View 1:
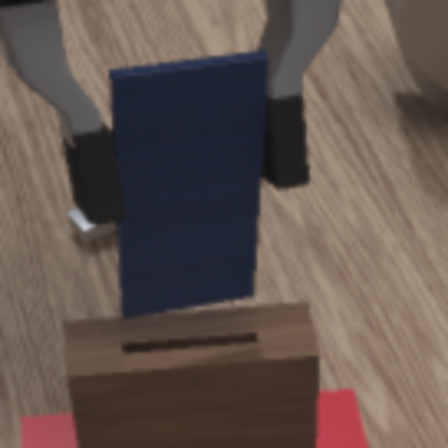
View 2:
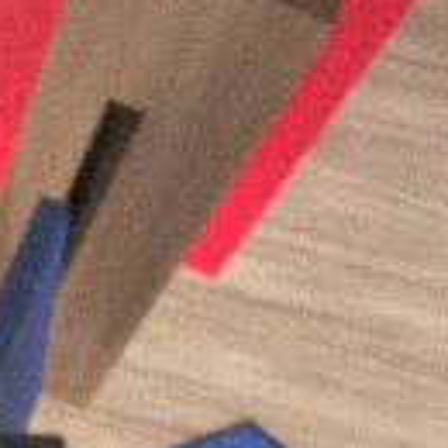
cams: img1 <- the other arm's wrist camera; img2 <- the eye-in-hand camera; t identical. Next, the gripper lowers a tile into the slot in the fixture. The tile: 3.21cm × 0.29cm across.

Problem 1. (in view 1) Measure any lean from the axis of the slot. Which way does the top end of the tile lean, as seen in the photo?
Right
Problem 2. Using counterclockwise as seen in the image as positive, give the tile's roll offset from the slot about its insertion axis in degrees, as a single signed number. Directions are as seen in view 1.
11
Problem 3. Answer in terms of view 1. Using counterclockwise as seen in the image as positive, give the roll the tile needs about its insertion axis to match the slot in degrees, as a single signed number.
-11
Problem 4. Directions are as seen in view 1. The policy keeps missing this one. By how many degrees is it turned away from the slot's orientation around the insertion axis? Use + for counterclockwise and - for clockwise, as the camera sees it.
11°
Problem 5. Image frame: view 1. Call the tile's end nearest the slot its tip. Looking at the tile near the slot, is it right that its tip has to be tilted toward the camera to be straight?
Yes
